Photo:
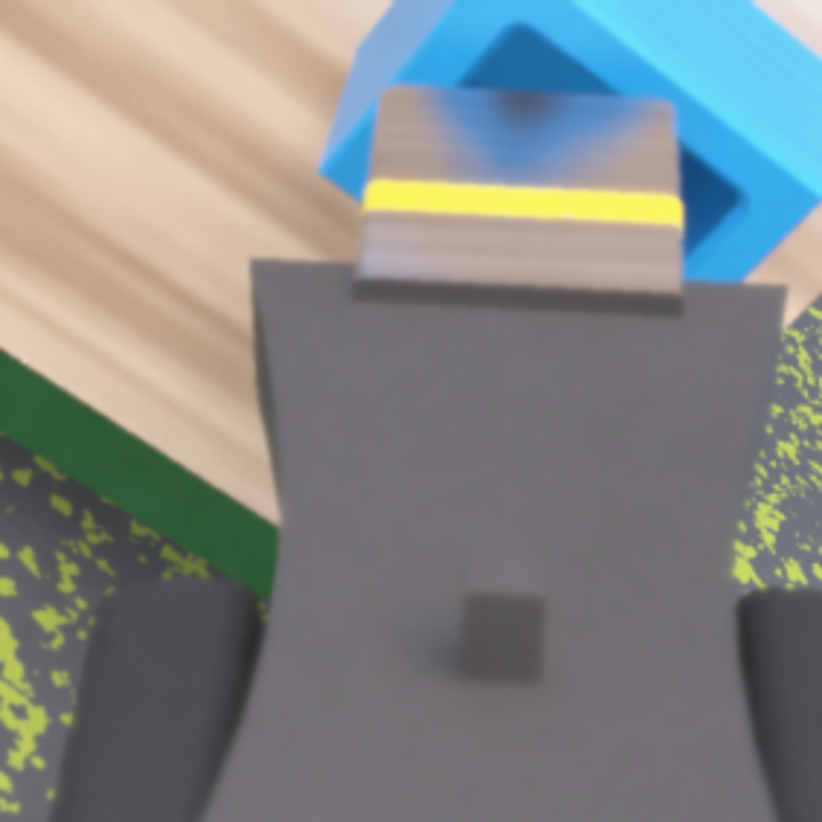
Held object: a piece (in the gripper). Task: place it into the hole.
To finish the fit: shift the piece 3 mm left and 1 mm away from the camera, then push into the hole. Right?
No. That move goes the wrong way. Tilt the piece's tail end 4° left and 3° toward the camera, pivoting on its tip. Turn it 35° clockwise, as seen from its tail end. Move the piece 3 mm right and 1 mm away from the camera. Then guide it straight in.
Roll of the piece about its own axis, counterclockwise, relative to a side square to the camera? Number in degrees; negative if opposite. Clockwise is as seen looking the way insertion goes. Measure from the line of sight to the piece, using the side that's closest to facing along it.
0
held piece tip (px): (524, 176)
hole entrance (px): (571, 186)
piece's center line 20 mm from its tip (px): (514, 390)
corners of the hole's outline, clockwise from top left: (517, 26), (745, 202), (620, 331), (398, 169)
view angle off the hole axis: 29°
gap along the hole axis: 2 mm
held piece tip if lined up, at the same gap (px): (568, 206)
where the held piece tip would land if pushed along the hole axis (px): (528, 156)
